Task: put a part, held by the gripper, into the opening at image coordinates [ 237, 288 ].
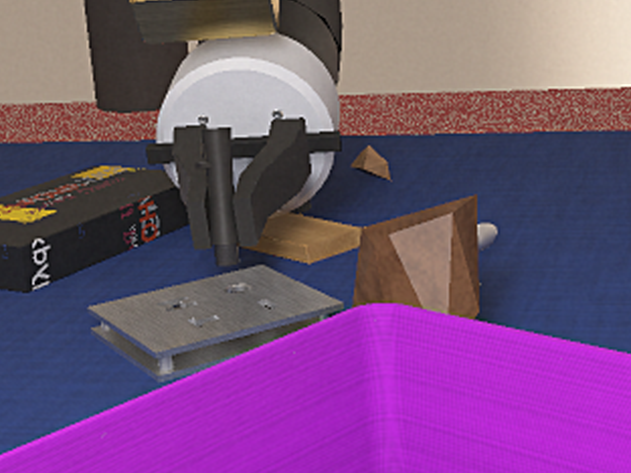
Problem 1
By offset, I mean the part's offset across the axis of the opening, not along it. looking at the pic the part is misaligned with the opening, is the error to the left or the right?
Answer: to the left

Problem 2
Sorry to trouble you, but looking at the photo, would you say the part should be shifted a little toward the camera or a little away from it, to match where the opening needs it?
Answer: toward

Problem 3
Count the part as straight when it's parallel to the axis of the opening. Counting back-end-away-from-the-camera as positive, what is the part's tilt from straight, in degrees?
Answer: 9 degrees
